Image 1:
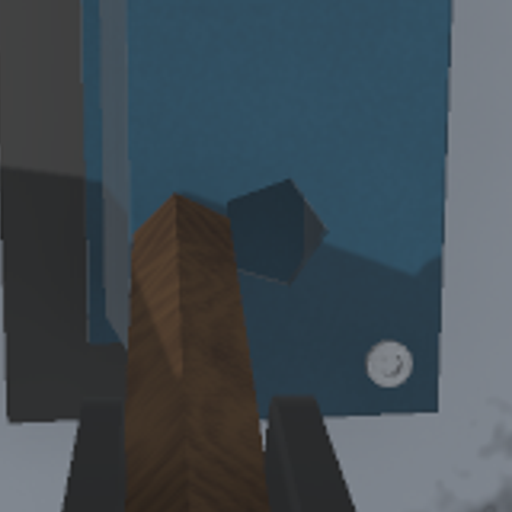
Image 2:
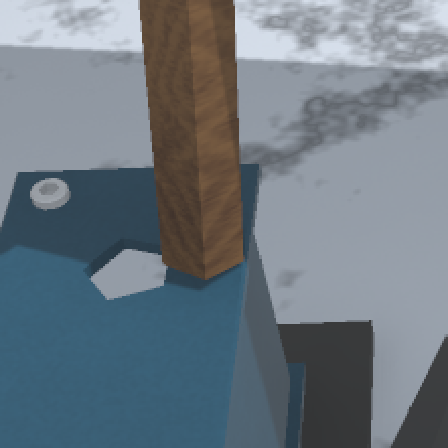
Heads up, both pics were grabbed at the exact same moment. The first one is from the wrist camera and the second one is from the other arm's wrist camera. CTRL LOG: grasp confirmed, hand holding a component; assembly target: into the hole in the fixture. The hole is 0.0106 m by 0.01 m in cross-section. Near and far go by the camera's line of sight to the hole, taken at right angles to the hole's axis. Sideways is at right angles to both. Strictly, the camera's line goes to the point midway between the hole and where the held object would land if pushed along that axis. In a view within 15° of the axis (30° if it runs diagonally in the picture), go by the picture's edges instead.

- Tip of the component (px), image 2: (203, 258)
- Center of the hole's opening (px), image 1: (273, 233)
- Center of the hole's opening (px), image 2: (129, 267)
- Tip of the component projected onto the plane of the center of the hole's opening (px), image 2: (204, 263)
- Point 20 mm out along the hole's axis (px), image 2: (81, 136)
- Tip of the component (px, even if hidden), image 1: (183, 240)

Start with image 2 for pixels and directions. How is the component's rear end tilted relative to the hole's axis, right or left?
Right
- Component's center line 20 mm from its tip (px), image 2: (194, 114)
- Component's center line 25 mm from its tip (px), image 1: (187, 321)

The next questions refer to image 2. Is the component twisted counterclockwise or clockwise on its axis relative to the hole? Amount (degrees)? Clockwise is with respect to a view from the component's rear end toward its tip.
Counterclockwise, 28°

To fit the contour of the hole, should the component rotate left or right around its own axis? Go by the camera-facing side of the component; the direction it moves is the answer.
Left
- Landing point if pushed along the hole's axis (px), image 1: (182, 238)

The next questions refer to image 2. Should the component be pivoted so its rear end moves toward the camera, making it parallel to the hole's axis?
Yes
